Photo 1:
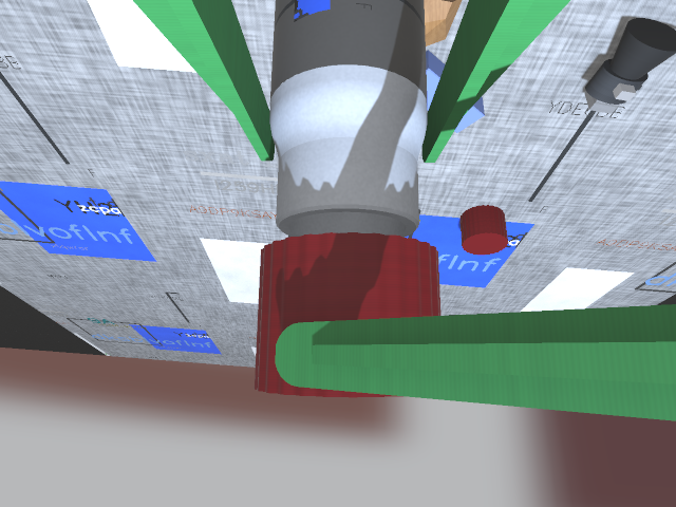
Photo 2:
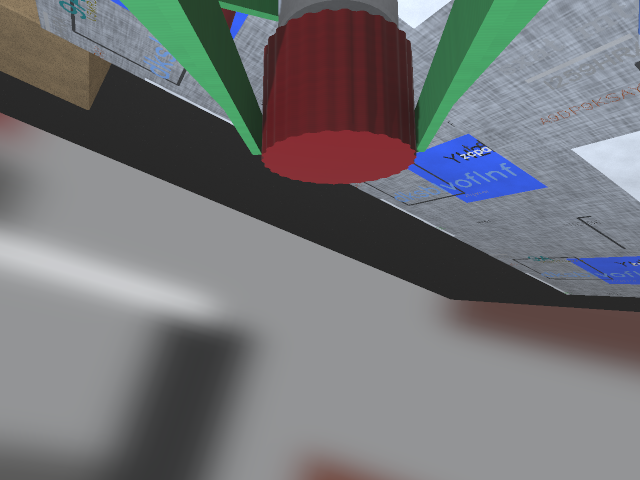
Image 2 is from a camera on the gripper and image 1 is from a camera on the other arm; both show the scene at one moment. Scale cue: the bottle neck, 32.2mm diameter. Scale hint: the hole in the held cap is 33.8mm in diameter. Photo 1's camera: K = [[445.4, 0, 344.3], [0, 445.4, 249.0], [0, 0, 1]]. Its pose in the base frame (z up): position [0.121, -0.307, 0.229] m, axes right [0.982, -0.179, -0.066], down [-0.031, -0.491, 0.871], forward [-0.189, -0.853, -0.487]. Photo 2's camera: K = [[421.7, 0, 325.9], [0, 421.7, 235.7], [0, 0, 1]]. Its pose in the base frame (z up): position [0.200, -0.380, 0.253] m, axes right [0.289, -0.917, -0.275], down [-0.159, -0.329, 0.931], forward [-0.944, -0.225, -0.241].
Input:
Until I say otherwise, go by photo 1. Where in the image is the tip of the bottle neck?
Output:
(347, 229)
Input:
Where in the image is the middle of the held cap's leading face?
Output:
(349, 254)
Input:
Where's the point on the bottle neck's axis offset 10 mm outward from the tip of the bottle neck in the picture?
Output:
(346, 272)
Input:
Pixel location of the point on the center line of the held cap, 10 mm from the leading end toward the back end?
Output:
(349, 299)
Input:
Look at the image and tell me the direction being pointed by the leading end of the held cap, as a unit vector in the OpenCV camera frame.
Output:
[0.01, -0.98, 0.22]
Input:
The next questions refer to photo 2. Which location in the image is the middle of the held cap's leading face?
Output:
(337, 59)
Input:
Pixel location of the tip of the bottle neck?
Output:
(338, 40)
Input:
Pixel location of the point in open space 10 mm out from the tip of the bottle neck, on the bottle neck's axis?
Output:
(338, 75)
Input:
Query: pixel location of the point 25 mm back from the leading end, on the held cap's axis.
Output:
(338, 149)
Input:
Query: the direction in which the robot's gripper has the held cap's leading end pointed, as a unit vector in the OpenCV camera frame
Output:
[-0.01, -0.99, 0.17]
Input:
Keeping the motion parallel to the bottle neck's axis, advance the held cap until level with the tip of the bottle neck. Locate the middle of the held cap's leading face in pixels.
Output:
(337, 39)
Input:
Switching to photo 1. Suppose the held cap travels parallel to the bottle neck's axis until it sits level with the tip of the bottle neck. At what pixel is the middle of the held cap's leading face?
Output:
(349, 228)
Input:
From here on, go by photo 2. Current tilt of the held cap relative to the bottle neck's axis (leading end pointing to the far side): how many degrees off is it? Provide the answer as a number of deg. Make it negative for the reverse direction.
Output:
0
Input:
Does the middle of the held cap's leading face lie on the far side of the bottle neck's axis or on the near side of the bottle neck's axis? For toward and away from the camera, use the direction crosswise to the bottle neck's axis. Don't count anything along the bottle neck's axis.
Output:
Near side
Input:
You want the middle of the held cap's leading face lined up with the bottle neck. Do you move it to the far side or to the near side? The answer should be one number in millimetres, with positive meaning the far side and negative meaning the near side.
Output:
0.7
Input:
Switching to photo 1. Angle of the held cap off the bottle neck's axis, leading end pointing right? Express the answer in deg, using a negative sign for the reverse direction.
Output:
0
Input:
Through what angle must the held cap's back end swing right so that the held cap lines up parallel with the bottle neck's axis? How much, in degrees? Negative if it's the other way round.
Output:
0
